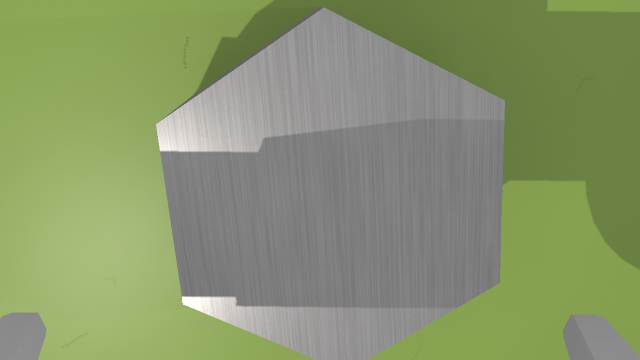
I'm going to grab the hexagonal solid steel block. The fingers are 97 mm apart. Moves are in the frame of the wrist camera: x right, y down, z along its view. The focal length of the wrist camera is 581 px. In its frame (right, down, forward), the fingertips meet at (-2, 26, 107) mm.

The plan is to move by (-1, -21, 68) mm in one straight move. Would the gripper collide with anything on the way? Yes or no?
Yes

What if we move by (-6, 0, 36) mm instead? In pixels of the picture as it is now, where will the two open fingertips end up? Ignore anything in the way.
(87, 285) and (481, 287)
